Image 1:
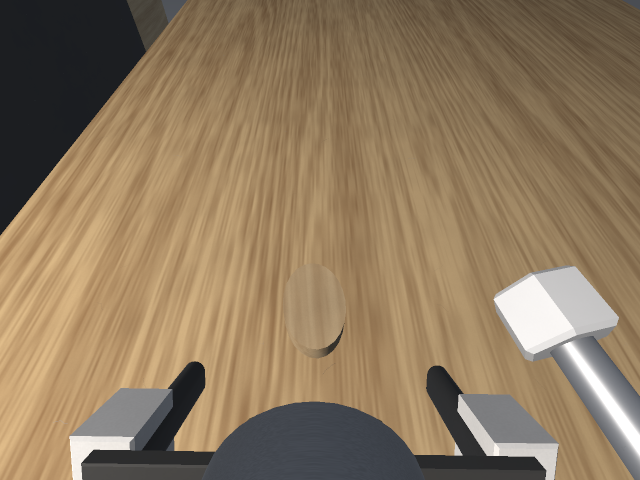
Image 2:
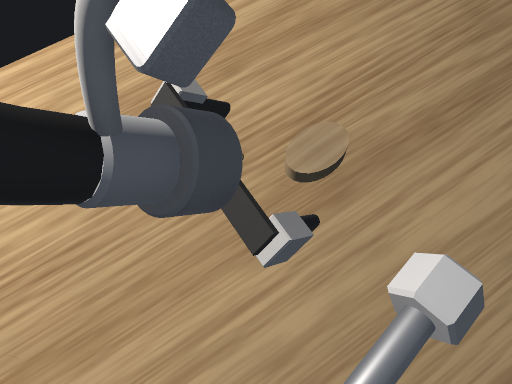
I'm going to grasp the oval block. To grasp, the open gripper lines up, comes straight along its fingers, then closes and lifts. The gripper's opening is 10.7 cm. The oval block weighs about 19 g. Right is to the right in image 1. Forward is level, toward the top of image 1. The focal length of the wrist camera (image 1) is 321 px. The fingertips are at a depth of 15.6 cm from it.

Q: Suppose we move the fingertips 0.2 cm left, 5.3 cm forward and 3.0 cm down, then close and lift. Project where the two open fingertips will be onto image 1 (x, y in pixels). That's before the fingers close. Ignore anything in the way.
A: (231, 306) and (394, 308)

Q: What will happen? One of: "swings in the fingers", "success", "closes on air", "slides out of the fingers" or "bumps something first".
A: success
